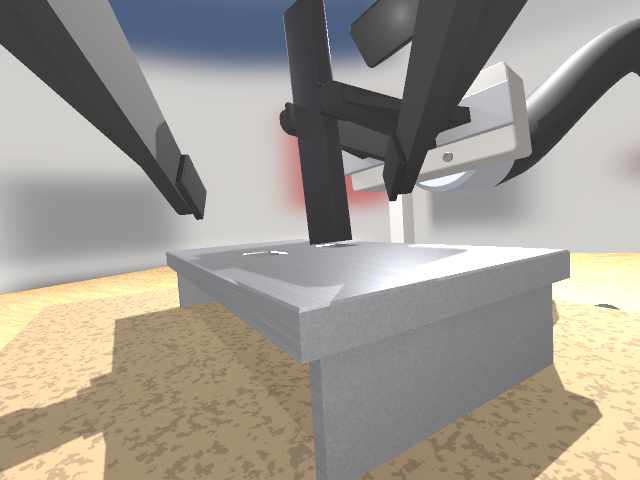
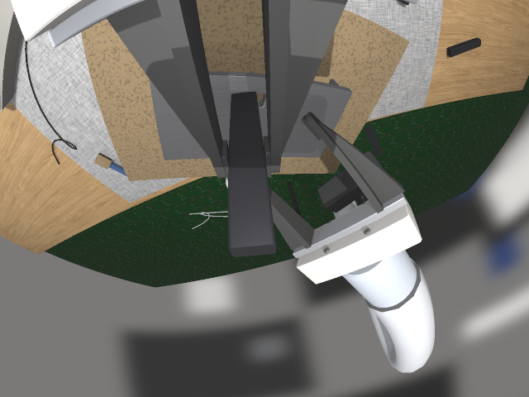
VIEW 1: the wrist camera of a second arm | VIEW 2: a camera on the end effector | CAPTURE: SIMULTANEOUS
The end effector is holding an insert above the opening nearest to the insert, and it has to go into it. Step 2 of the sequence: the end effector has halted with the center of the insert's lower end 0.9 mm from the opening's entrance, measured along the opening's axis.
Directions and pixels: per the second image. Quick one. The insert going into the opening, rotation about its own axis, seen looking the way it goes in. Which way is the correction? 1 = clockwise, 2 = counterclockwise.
1
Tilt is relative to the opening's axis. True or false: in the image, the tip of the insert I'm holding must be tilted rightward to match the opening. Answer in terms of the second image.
False
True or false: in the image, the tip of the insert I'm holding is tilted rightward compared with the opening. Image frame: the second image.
True
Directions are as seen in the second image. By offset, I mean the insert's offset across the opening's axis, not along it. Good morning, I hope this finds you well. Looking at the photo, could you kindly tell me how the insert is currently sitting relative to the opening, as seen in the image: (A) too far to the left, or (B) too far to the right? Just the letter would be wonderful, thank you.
A
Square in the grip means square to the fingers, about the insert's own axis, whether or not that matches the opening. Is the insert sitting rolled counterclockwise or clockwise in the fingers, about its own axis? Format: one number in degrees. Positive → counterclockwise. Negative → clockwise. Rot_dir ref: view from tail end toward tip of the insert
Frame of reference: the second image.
0
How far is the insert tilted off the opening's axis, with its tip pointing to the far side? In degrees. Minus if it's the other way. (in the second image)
1
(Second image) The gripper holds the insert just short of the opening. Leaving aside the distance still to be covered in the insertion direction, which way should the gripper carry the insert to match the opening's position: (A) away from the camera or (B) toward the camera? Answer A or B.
A
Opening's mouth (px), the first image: (336, 245)
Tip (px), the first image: (330, 242)
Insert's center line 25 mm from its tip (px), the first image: (323, 177)
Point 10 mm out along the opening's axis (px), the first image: (334, 218)
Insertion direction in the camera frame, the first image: [0.06, 1.00, 0.06]
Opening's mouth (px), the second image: (252, 100)
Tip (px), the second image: (244, 99)
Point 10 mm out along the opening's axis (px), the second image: (255, 109)
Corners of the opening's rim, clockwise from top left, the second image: (241, 93), (266, 94), (263, 107), (239, 106)
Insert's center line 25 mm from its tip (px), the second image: (245, 123)
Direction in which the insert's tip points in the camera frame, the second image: [-0.09, -0.84, 0.54]
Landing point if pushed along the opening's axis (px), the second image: (244, 98)
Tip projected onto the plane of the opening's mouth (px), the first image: (330, 244)
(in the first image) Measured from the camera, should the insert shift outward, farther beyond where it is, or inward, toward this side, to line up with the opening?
Inward
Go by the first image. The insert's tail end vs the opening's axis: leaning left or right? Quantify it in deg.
3 deg left
